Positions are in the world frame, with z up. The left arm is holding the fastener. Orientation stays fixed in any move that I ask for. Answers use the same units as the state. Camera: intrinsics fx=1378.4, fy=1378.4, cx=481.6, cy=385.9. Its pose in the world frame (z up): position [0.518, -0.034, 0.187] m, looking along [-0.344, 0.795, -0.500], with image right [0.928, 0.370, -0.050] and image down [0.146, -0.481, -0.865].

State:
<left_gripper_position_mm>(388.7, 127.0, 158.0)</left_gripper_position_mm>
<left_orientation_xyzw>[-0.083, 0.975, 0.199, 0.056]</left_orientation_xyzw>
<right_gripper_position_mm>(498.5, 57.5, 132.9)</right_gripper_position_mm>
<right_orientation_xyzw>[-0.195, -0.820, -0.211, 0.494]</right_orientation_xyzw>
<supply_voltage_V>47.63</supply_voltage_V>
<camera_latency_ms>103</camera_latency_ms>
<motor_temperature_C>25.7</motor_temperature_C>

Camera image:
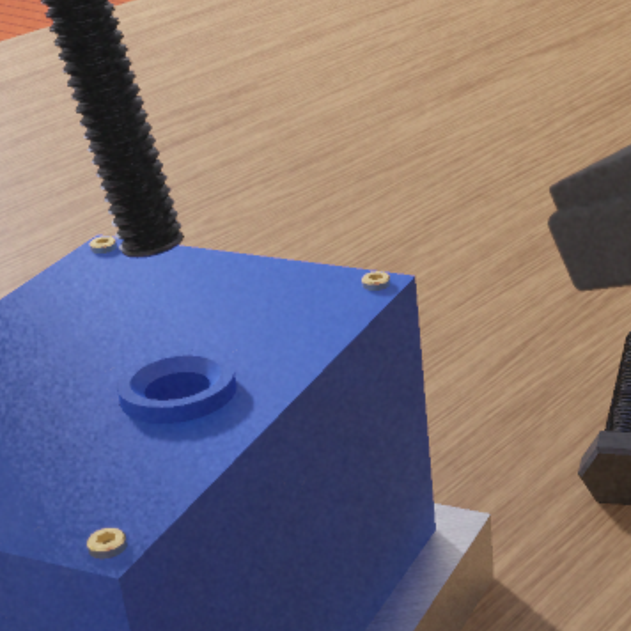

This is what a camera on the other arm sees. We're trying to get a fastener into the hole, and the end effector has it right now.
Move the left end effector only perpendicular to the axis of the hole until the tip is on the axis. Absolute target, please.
(387.2, 128.4, 158.0)
